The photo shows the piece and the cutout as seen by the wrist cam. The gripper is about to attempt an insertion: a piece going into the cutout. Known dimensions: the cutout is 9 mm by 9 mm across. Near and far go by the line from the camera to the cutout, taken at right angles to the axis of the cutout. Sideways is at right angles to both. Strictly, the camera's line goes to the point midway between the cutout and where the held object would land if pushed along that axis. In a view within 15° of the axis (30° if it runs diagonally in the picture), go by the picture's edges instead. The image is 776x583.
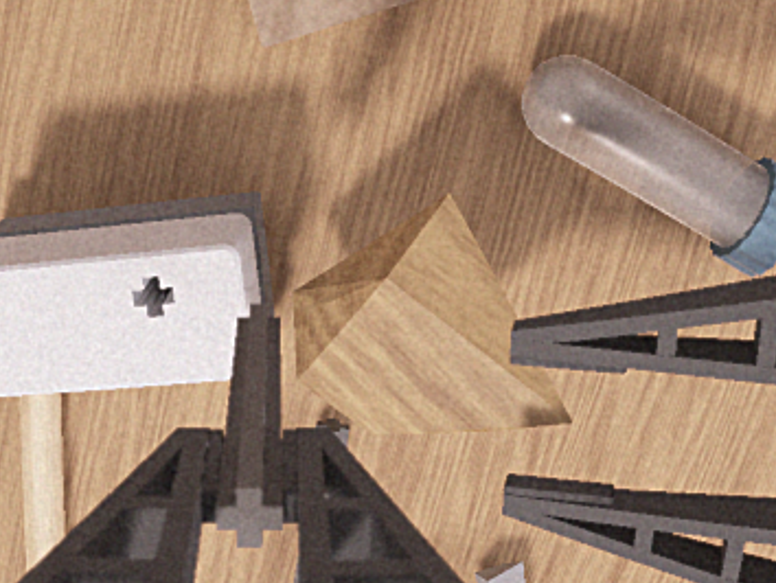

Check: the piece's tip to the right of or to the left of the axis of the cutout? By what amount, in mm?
22 mm right
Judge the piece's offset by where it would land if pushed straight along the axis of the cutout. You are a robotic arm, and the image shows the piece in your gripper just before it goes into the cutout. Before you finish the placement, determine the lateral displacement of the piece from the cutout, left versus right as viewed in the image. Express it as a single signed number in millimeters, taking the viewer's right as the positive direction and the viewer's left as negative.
+22 mm
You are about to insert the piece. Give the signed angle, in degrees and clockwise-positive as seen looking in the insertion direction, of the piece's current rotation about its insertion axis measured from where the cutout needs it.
+6°
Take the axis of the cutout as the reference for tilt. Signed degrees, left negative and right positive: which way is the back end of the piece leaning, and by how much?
+3°
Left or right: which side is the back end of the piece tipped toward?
Right
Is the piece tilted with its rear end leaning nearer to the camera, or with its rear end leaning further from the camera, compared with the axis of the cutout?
Nearer
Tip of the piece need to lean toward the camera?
Yes
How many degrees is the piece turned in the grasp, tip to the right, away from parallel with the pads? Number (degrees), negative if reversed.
0
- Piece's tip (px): (259, 324)
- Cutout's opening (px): (153, 297)
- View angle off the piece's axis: 17 degrees
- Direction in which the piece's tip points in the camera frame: [0.07, -0.23, 0.97]
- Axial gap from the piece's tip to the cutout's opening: 11 mm
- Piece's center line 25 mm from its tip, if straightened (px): (248, 365)
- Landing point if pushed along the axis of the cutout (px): (262, 308)
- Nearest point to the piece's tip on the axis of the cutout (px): (144, 312)
